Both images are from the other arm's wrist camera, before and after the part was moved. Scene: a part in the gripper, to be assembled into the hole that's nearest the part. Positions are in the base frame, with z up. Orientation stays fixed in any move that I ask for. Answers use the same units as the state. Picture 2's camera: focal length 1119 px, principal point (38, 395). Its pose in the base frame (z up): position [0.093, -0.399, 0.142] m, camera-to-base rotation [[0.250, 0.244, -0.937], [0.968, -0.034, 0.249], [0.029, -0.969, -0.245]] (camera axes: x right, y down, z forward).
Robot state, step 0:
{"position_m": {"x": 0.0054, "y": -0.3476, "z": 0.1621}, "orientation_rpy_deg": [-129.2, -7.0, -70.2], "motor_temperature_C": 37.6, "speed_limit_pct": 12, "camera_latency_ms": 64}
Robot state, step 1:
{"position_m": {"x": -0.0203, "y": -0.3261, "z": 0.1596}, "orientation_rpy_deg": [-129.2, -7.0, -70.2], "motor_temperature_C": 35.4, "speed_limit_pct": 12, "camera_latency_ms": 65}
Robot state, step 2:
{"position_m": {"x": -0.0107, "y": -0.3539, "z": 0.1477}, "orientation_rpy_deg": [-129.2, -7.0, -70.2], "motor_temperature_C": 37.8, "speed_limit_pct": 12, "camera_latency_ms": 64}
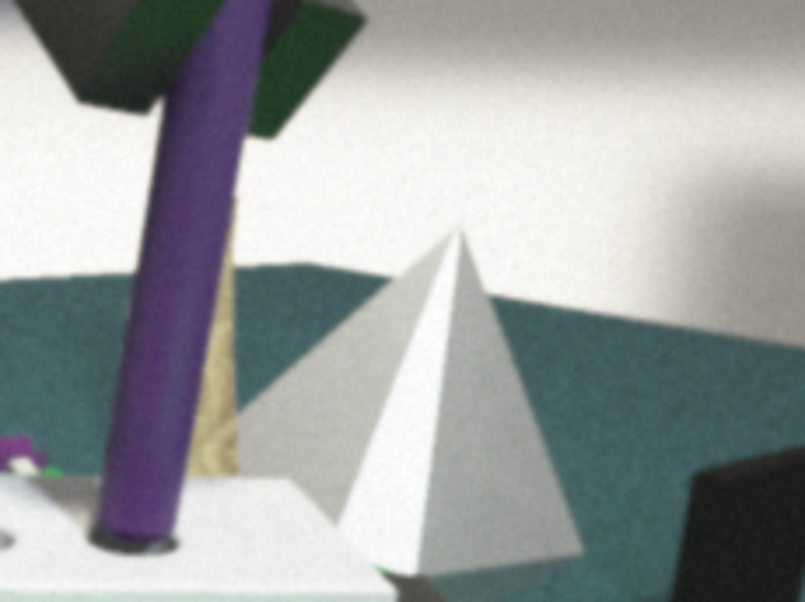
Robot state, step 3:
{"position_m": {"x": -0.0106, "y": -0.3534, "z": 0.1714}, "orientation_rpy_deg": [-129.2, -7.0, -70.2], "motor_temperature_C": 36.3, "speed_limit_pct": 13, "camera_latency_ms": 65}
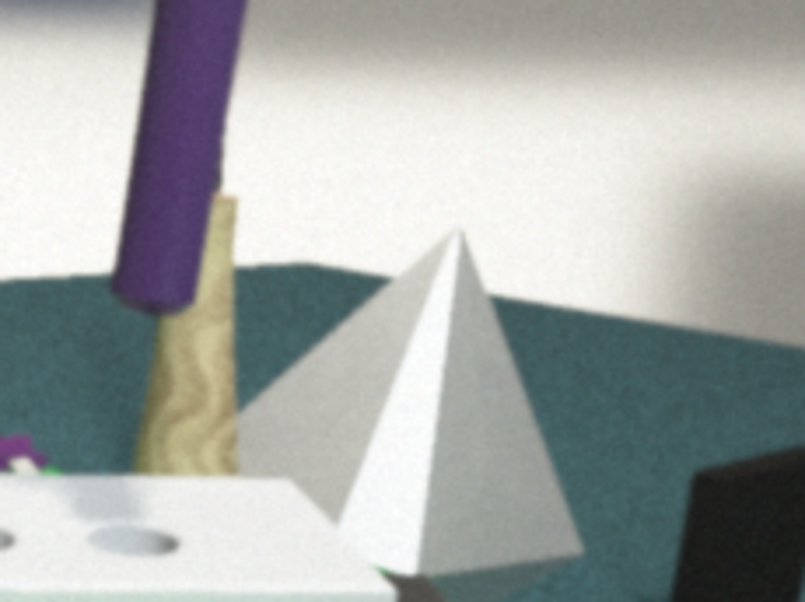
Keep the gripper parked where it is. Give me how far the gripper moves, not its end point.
{"x": 0.0000, "y": 0.0000, "z": 0.0000}
